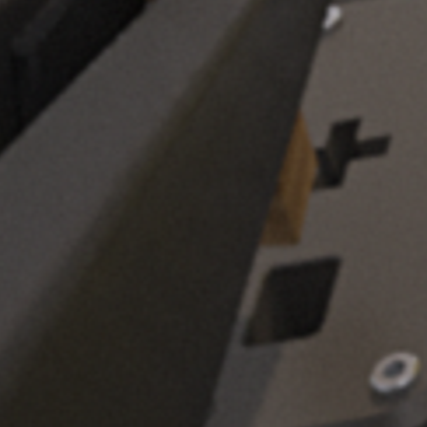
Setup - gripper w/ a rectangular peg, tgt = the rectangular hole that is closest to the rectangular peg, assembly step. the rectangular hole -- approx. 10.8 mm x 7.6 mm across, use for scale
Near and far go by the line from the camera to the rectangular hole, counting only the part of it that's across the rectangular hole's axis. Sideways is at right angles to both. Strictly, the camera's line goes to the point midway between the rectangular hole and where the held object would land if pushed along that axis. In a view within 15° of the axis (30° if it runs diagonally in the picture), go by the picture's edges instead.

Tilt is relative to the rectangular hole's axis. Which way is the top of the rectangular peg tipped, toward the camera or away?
toward
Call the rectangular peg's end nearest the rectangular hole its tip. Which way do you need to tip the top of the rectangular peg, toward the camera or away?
away
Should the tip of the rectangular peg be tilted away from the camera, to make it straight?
No
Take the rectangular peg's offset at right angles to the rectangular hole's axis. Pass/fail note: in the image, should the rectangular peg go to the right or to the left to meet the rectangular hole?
To the left
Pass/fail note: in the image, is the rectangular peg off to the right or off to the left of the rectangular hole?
Off to the right
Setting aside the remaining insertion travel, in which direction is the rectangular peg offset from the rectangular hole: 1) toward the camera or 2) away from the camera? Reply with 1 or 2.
2
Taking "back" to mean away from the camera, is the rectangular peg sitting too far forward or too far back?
too far back
